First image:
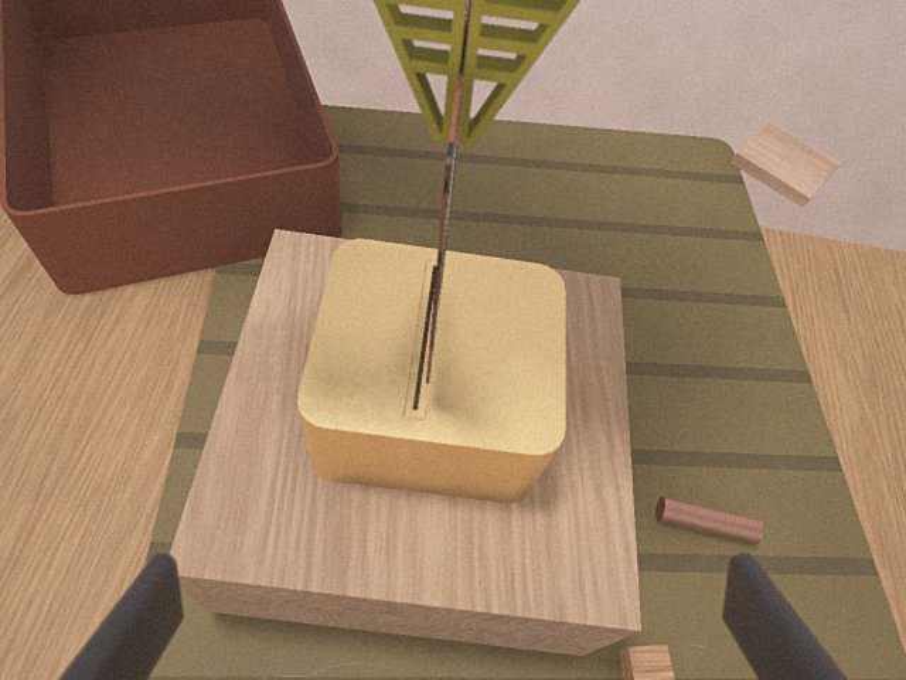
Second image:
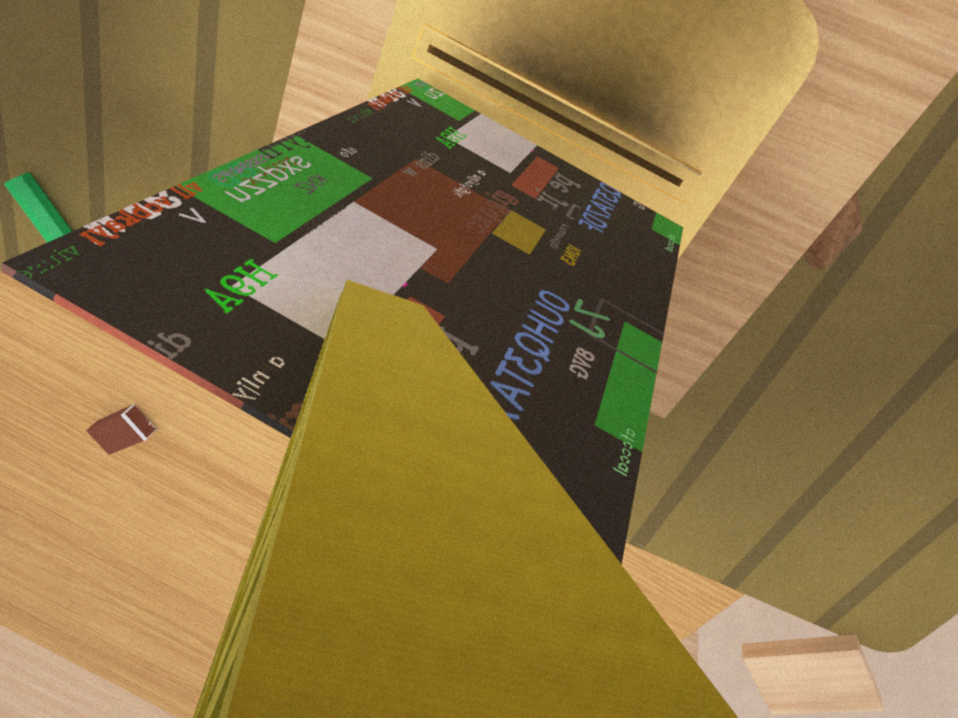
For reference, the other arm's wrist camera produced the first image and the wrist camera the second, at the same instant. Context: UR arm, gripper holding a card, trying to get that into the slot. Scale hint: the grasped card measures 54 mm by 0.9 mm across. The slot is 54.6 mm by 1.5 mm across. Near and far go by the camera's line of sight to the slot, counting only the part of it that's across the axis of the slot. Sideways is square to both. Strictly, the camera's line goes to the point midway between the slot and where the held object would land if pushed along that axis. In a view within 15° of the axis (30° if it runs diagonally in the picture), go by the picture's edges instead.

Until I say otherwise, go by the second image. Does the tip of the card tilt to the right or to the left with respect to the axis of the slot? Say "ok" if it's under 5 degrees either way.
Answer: ok
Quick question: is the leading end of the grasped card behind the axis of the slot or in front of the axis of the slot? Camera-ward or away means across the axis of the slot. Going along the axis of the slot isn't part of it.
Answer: Behind
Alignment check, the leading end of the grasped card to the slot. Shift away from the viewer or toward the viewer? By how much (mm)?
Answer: Toward, 2.2 mm
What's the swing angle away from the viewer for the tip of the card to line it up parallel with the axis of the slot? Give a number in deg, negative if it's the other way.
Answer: -1
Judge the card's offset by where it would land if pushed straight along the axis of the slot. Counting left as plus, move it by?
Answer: 2.7 mm
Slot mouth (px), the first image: [425, 332]
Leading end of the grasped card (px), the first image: [437, 303]
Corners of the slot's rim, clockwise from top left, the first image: [432, 266], [437, 267], [418, 407], [412, 407]
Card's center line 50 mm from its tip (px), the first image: [449, 189]
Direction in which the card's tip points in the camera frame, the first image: [-0.08, 0.48, 0.87]
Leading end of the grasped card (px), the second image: [549, 154]
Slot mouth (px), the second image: [555, 116]
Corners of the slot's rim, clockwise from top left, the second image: [433, 45], [679, 178], [675, 185], [430, 53]
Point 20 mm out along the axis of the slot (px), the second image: [534, 147]
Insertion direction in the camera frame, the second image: [0.26, -0.54, 0.80]
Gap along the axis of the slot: 12.9 mm
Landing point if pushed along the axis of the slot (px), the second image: [561, 133]
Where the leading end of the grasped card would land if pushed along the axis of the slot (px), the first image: [434, 326]
